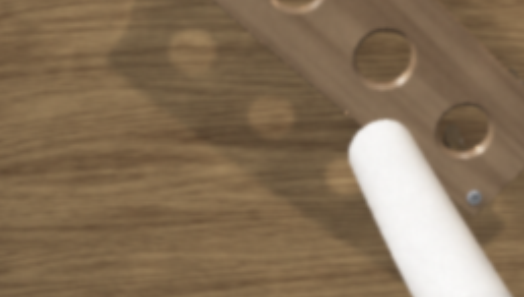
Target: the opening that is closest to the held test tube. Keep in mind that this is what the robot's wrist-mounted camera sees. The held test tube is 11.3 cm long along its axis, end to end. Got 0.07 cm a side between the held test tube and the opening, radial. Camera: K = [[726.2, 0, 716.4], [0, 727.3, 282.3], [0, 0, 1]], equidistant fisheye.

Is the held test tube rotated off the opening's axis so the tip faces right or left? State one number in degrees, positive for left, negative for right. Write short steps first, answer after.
Tip at (379, 148)
30 mm back along its center line: (423, 230)
If it were straight, that would be at (389, 221)
The difference has a component of 31.9 px right
At about 5.5 px/mm, that's 31.9 / 5.5 = 5.8 mm
Its rear end leans asin(5.8 / 30) = 11° that way, so its tip points left
=> 11
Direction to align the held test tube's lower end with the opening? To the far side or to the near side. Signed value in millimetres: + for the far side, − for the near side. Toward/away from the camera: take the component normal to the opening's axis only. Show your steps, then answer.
Tip at (379, 148), opening at (384, 59)
Gap along the axis ≈ 53.3 mm
Pushed straight in, it lands at (370, 64)
Its miss has a component of 2.8 px to the far side
Scale that way ≈ 3.43 px/mm
Offset = 2.8 / 3.43 = 0.8 mm
=> -0.8
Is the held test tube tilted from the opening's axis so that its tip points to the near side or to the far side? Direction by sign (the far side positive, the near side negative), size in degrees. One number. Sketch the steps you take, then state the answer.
Tip at (379, 148)
30 mm back along its center line: (423, 230)
If it were straight, that would be at (389, 221)
The difference has a component of 17.5 px to the far side
At about 4.79 px/mm, that's 17.5 / 4.79 = 3.7 mm
Its rear end leans asin(3.7 / 30) = 7° that way, so its tip points to the near side
=> -7
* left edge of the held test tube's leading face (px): (351, 156)
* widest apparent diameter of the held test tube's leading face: 60 px
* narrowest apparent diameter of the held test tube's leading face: 49 px
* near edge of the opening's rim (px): (381, 32)
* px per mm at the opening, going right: 3.6
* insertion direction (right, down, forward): [-0.44, -0.58, 0.69]
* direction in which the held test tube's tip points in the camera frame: [-0.59, -0.62, 0.52]
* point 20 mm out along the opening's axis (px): (388, 85)
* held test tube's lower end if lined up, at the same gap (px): (396, 141)
